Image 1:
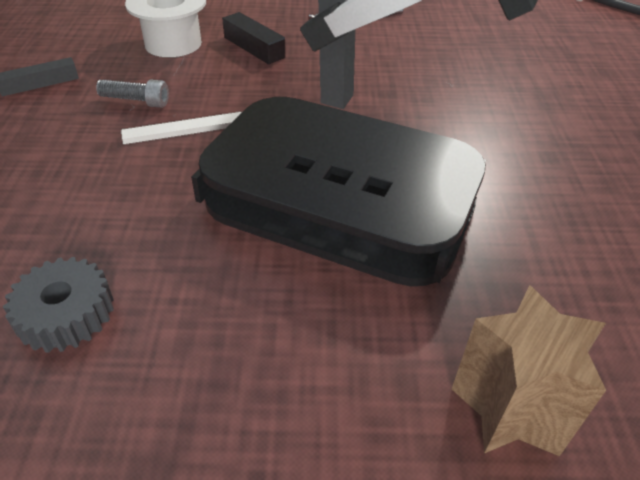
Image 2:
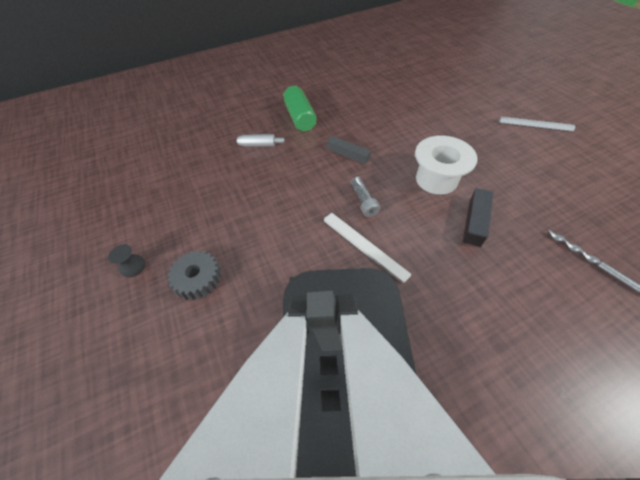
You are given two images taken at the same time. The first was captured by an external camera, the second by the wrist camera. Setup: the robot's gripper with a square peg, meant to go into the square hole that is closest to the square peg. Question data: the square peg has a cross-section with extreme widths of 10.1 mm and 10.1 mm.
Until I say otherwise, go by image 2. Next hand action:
Tilt the square peg's rear end 6° right, pivoting on its tip. Move the square peg 2 mm left and 3 mm toward the bottom of the picture. Then slide it straight in.

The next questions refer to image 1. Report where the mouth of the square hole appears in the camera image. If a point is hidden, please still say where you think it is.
[337, 174]

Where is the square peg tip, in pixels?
[337, 99]

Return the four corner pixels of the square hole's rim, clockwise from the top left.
[331, 165], [353, 171], [344, 184], [322, 178]

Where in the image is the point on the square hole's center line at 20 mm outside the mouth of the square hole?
[339, 137]

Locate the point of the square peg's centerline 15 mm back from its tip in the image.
[337, 67]

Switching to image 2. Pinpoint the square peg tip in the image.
[332, 340]

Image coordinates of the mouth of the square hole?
[328, 364]

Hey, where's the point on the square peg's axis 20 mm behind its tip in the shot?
[327, 326]

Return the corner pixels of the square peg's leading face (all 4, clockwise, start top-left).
[321, 331], [341, 329], [343, 350], [322, 351]

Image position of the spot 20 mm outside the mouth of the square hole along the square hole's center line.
[328, 355]

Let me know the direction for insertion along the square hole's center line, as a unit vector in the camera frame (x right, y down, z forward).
[0.04, 0.57, 0.82]

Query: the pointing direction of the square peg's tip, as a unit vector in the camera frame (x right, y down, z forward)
[0.15, 0.56, 0.82]

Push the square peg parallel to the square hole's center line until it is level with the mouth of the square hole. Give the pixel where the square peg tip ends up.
[332, 359]

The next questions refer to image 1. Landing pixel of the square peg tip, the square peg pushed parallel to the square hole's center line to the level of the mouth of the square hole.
[334, 170]

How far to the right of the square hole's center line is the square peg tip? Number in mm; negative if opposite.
-2

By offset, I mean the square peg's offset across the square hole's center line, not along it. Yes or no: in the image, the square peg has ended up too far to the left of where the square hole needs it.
Yes
